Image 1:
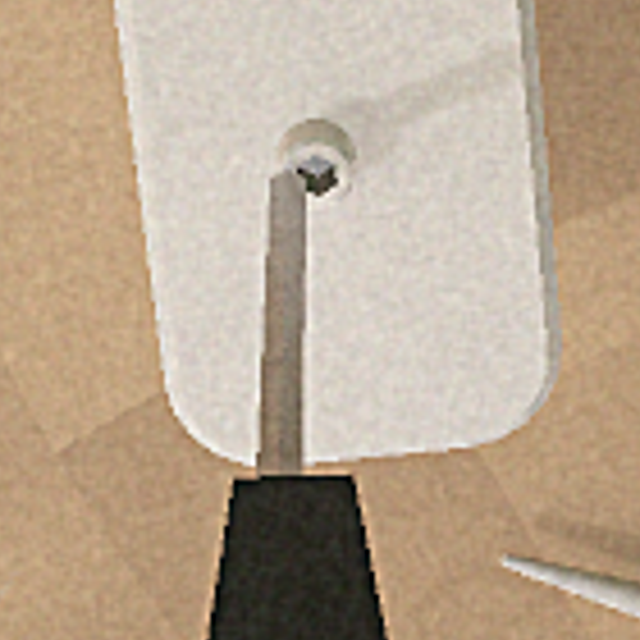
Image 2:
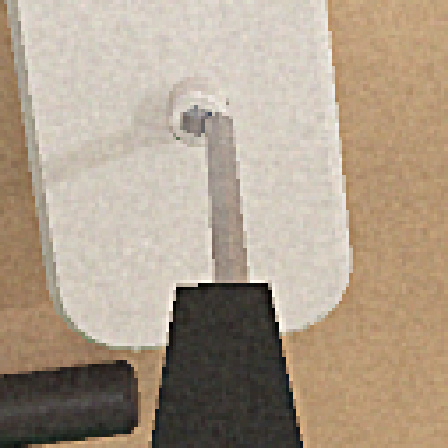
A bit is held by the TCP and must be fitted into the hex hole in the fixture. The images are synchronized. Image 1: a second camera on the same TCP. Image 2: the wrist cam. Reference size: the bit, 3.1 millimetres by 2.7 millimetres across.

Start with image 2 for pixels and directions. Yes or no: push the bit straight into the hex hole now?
No. Swing the bit's tail end 4° away from the camera, pivoting on its tip. Twist it 5° counterclockwise, as seen from its tail end. Shift the bit 2.1 mm left. Then slide it straight in.
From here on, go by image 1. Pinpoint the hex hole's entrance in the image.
[316, 176]
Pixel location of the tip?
[288, 186]
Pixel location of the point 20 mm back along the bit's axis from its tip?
[283, 340]
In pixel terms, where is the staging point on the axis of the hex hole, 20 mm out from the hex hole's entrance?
[323, 309]
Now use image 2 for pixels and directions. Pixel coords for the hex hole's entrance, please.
[196, 120]
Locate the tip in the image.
[218, 125]
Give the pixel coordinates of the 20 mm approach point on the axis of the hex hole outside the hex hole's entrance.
[195, 231]
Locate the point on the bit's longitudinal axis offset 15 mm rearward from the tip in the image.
[224, 196]
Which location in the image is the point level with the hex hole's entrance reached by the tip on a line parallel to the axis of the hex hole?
[218, 118]
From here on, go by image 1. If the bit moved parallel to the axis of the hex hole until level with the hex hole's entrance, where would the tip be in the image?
[287, 178]
